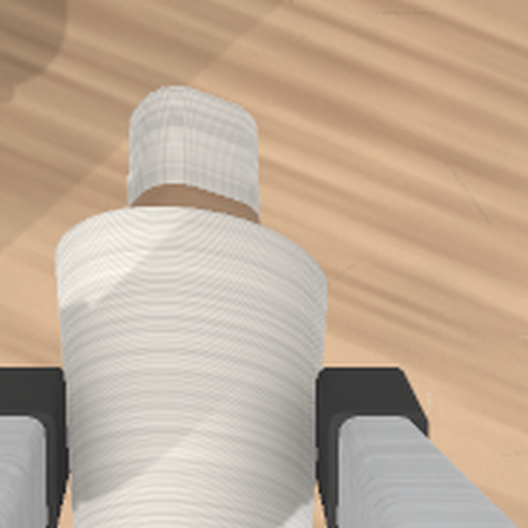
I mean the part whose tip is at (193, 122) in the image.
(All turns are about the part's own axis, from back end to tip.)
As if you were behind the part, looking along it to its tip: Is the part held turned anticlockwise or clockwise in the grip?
Clockwise

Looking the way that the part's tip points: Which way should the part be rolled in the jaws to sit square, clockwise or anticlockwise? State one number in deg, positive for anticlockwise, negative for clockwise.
+29

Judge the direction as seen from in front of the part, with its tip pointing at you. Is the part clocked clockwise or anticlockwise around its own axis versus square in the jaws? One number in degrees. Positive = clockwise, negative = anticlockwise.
-29

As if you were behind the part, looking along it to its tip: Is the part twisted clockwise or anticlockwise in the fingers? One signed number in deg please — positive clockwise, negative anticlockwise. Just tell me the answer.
+29
